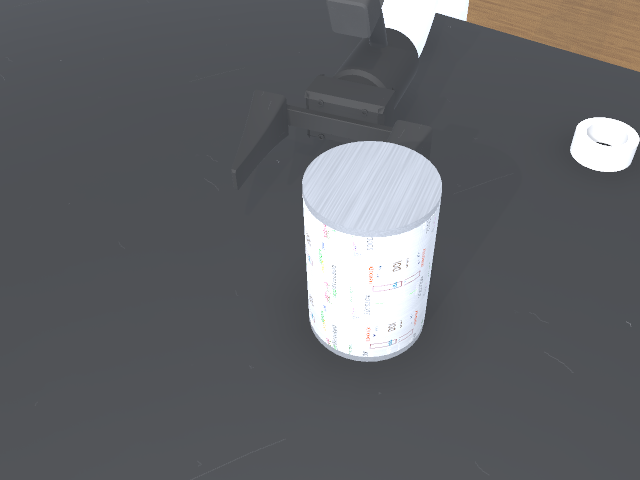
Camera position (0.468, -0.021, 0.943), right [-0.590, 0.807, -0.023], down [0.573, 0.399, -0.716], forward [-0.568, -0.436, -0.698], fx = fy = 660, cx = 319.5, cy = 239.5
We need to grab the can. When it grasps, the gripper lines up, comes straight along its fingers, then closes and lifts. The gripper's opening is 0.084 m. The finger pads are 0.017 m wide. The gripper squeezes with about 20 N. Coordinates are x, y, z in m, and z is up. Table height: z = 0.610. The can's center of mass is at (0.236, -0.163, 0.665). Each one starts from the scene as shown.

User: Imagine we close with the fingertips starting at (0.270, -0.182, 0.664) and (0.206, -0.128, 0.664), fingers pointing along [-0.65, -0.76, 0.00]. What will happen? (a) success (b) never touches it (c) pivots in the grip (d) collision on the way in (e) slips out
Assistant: a

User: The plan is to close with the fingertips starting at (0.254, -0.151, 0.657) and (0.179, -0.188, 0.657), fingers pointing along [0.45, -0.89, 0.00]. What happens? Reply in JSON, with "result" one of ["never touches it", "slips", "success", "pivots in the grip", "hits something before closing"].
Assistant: {"result": "hits something before closing"}

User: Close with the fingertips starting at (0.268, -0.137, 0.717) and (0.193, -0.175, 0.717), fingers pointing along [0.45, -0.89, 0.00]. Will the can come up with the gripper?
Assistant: Yes.
